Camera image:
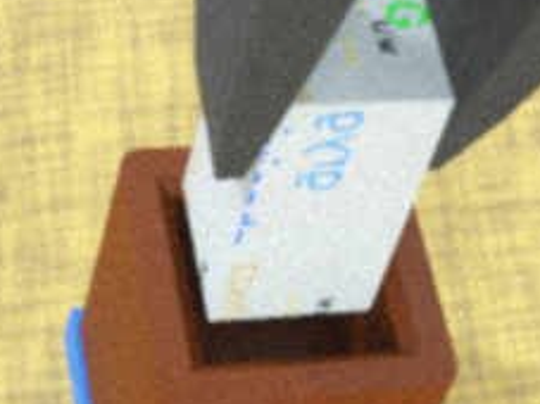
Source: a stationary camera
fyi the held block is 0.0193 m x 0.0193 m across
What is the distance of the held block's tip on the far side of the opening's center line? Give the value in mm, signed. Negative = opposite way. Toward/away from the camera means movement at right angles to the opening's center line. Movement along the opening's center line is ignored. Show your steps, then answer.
Tip at [274, 246], opening at [286, 263]
Gap along the axis ≈ 1.3 mm
Pushed straight in, it lands at [272, 252]
Its miss has a component of 5.6 px away from the camera
Scale that way ≈ 6.85 px/mm
Offset = 5.6 / 6.85 = 0.8 mm
So: +0.8

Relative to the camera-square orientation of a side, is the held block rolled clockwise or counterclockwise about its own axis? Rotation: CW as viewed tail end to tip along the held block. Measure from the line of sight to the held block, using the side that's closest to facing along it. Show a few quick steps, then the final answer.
Across its tip, its midline runs from [195, 250] to [351, 241]
Square to the camera, that would run from [198, 220] to [351, 272]
So it's rolled about 27° counterclockwise
So: counterclockwise

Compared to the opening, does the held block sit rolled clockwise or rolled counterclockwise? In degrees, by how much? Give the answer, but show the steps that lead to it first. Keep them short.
Across its tip, its midline runs from [195, 250] to [351, 241]
Matched to the opening, that would run from [195, 250] to [351, 241]
So it's rolled about 0°
So: 0°

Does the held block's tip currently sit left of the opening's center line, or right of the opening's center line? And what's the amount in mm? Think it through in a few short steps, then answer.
Tip at [274, 246], opening at [286, 263]
Gap along the axis ≈ 1.3 mm
Pushed straight in, it lands at [272, 252]
Its miss has a component of 17.2 px left
Scale that way ≈ 8.36 px/mm
Offset = 17.2 / 8.36 = 2.1 mm
So: 2.1 mm left
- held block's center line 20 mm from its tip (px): [309, 145]
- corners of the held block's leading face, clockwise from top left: [182, 184], [335, 176], [368, 309], [209, 320]
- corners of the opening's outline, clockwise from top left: [173, 186], [360, 177], [403, 342], [206, 357]
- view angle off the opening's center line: 36°
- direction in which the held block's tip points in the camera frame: [-0.25, 0.68, 0.69]
